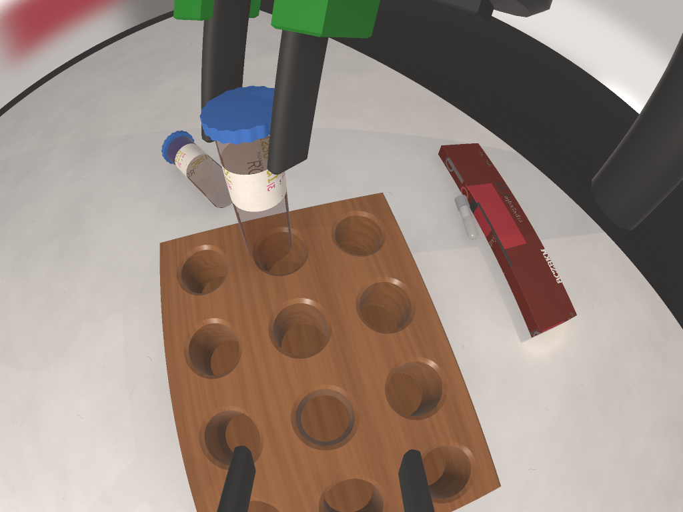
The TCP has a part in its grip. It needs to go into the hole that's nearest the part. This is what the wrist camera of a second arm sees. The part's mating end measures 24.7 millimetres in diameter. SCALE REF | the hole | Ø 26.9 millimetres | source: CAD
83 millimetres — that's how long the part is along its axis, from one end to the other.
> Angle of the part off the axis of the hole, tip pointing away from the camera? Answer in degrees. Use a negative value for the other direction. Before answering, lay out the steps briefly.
If it were straight, the part would be seen about 33° from end-on
It's seen about 36° from end-on
Its upper end leans 36 - 33 = 3° away from the camera, so its tip points toward the camera
So: -3

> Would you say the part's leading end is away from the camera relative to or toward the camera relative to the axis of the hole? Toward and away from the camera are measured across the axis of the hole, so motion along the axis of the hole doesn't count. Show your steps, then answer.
Tip at [269, 244], hole at [280, 250]
Gap along the axis ≈ 4.6 mm
Pushed straight in, it lands at [270, 249]
Its miss has a component of 3.6 px away from the camera
Scale that way ≈ 1.57 px/mm
Offset = 3.6 / 1.57 = 2.3 mm
So: Away

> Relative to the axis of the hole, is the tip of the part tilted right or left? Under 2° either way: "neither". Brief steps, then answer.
Tip at [269, 244]
50 mm back along its center line: [255, 175]
If it were straight, that would be at [253, 180]
The difference has a component of 2.6 px right
At about 2.44 px/mm, that's 2.6 / 2.44 = 1.1 mm
Its upper end leans asin(1.1 / 50) = 1° that way, so its tip points left
So: neither
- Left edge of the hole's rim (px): [256, 256]
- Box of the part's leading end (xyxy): [249, 228, 290, 262]
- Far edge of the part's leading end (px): [266, 228]
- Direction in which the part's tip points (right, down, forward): [-0.05, 0.54, 0.84]
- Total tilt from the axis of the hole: 3°
